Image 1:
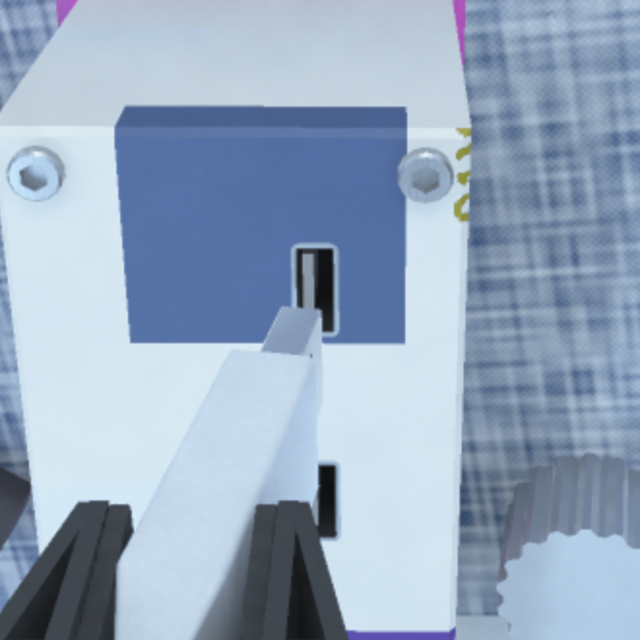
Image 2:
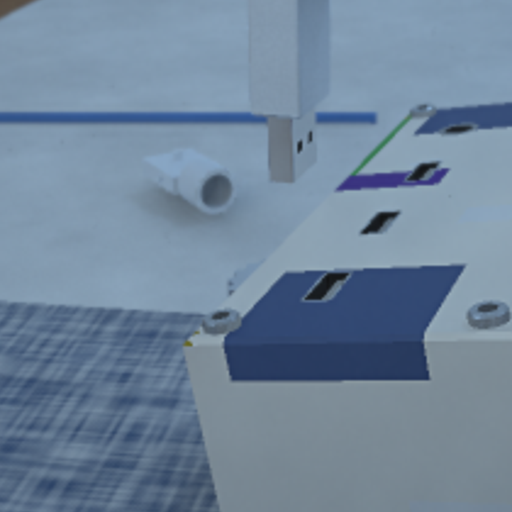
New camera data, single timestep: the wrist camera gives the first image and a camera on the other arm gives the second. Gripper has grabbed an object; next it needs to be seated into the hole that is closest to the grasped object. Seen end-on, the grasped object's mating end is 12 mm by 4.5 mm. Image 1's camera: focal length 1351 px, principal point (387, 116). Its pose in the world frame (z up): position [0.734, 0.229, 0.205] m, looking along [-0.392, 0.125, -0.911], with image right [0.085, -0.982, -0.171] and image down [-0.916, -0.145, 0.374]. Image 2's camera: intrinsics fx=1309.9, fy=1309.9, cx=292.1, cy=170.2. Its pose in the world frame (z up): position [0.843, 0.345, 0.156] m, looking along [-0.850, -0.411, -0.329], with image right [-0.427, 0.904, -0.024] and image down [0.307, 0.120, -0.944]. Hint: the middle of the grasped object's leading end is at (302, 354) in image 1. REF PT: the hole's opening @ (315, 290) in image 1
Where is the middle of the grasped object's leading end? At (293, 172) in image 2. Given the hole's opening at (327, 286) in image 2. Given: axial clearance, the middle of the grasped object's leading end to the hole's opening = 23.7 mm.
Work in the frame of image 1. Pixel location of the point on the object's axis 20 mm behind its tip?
(254, 466)

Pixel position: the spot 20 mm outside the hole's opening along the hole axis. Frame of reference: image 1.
(306, 379)

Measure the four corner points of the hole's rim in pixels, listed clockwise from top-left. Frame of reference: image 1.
(295, 247), (333, 247), (334, 332), (297, 332)

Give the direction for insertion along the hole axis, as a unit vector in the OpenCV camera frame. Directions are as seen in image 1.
[0.00, -0.38, 0.92]

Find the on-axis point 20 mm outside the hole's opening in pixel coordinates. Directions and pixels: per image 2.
(307, 181)

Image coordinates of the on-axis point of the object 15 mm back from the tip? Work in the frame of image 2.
(291, 87)

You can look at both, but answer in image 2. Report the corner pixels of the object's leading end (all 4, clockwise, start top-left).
(268, 182), (293, 160), (317, 162), (293, 184)

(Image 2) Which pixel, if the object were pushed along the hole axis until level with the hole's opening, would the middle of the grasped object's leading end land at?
(318, 298)

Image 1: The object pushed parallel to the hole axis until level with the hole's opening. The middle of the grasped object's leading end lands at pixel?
(313, 252)

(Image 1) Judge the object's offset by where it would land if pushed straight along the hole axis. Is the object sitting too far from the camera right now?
No

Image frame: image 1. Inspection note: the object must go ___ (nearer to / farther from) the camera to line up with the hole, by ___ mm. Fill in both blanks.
Farther from, 5.5 mm

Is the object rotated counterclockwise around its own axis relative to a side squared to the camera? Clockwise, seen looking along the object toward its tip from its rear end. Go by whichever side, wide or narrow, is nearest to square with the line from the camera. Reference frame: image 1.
yes

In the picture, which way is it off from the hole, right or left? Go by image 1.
left

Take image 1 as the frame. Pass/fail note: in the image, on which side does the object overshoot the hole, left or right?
Left

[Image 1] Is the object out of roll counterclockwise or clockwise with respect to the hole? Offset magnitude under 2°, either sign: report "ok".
ok

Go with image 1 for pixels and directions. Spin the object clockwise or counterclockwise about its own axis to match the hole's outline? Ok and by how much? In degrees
0°

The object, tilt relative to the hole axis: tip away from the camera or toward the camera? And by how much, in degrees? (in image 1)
toward, 1°

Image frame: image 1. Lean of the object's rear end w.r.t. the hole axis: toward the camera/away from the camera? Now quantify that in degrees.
away, 1°

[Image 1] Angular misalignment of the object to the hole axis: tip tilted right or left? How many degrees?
right, 10°

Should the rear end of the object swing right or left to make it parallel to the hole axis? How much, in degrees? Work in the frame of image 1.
right, 10°
